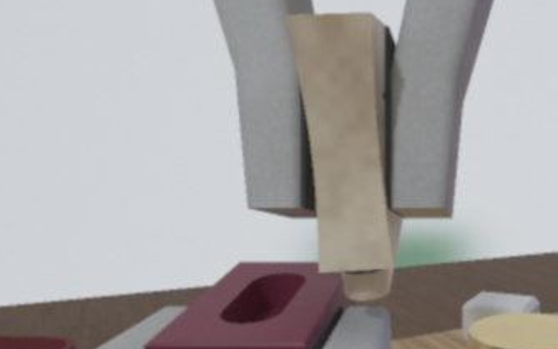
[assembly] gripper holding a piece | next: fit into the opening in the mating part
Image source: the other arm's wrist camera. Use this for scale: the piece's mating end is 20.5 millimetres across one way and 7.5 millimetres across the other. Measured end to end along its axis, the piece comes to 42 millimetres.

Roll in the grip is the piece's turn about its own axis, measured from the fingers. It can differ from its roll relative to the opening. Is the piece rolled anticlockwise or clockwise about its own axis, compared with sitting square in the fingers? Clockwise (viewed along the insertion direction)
anticlockwise

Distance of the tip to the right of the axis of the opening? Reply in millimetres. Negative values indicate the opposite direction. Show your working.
Tip at (371, 280), opening at (266, 295)
Gap along the axis ≈ 2.4 mm
Pushed straight in, it lands at (372, 292)
Its miss has a component of 105.9 px to the right
Scale that way ≈ 5.87 px/mm
Offset = 105.9 / 5.87 = 18.0 mm
=> 18.0

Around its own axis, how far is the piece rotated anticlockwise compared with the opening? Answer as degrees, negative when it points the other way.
4

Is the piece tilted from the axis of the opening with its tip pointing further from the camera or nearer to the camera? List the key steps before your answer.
Tip at (371, 280)
30 mm back along its center line: (353, 103)
If it were straight, that would be at (359, 103)
The difference has a component of 0.6 px further from the camera
At about 0.76 px/mm, that's 0.6 / 0.76 = 0.8 mm
Its rear end leans asin(0.8 / 30) = 2° that way, so its tip points nearer to the camera
=> nearer

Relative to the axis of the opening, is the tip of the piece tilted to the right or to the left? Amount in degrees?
2° right

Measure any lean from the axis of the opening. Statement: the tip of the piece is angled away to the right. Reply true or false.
true

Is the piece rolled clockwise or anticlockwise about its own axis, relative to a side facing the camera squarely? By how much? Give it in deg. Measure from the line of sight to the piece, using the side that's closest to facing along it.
7° clockwise
